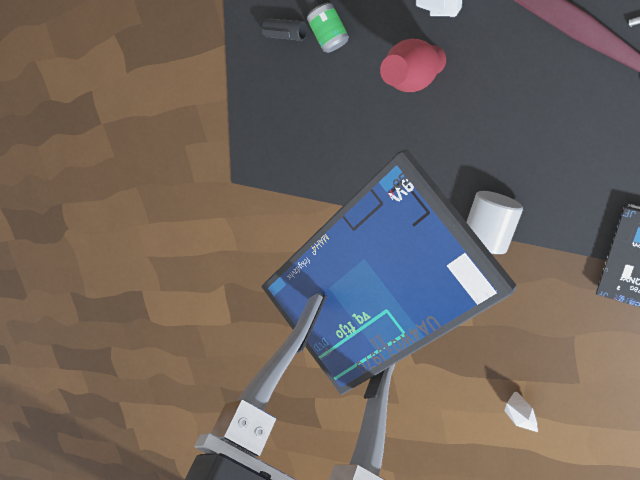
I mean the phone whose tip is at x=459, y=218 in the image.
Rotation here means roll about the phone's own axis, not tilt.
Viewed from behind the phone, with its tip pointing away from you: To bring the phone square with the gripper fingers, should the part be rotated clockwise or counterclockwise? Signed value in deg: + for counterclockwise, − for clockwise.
-28
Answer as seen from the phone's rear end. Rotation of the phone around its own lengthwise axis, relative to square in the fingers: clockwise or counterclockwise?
Counterclockwise
